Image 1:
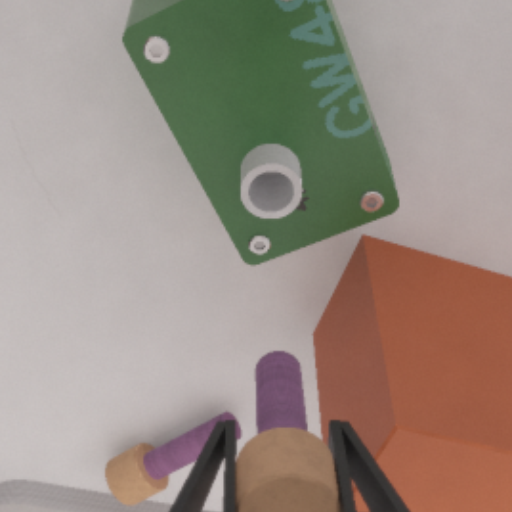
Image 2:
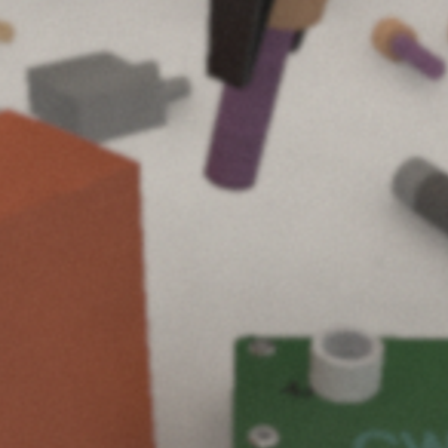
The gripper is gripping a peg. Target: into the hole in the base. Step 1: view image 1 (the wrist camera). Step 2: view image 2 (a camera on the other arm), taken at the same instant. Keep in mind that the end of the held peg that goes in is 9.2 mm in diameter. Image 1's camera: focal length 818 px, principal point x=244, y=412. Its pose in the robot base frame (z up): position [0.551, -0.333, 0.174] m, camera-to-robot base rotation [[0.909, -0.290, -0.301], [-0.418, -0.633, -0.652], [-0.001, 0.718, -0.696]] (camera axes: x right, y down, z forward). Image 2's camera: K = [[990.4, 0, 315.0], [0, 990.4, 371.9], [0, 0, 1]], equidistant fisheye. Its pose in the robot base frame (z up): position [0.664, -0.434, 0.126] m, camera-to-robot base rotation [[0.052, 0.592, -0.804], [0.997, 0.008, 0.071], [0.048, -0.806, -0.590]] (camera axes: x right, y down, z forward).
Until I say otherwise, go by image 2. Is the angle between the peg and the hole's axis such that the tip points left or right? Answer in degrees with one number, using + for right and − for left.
-11.4

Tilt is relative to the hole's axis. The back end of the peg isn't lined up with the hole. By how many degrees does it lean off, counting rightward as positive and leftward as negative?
+11.4°

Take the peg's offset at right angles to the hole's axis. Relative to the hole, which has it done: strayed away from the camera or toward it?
away

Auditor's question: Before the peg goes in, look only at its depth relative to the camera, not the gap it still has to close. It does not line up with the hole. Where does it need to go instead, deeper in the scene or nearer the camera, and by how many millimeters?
Nearer the camera, 7.3 mm

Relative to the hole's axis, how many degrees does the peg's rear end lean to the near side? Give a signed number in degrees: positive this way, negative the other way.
4.7
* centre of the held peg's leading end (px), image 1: x=278, y=370
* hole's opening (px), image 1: x=271, y=192
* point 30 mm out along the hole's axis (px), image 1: x=274, y=281
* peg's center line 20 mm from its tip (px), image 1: x=281, y=427
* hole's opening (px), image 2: x=347, y=345
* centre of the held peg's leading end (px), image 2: x=229, y=177
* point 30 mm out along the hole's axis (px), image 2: x=359, y=193
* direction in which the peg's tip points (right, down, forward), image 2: [-0.24, 0.73, 0.64]
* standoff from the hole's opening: 28.7 mm
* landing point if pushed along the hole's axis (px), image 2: x=228, y=318
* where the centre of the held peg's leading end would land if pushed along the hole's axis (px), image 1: x=274, y=283
